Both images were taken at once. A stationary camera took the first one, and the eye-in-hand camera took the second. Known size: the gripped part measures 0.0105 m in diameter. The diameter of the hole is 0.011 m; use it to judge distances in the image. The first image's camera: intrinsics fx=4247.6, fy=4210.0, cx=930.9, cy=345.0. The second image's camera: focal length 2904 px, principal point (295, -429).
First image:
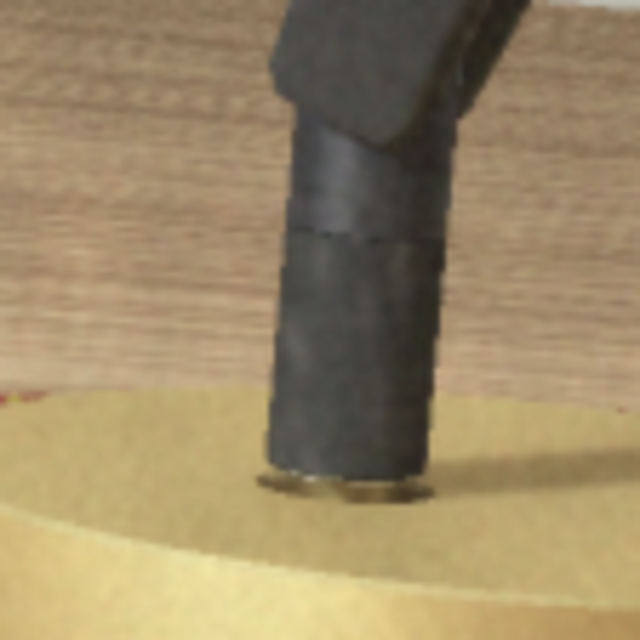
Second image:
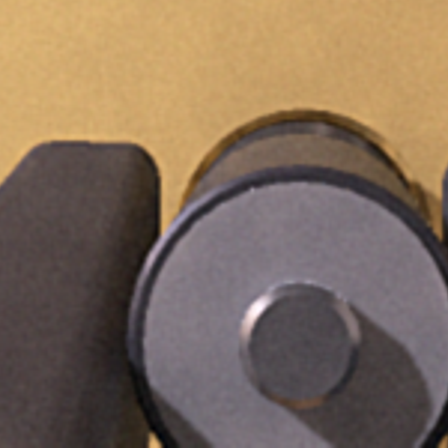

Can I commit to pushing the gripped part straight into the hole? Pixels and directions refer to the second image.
Yes. It's lined up and straight, so slide it straight in.
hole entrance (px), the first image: (346, 486)
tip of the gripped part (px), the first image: (345, 469)
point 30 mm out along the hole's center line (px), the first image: (385, 34)
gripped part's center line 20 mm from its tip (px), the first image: (371, 169)
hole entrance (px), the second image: (303, 240)
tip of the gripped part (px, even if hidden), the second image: (300, 239)
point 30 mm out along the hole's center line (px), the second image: (304, 300)
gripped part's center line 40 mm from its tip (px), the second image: (299, 328)
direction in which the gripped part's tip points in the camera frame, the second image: [0.00, 0.16, 0.99]
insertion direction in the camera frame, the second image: [0.00, 0.16, 0.99]
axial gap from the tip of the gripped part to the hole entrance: 1.1 mm
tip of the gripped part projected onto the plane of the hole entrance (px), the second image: (300, 237)
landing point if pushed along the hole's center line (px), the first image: (343, 486)
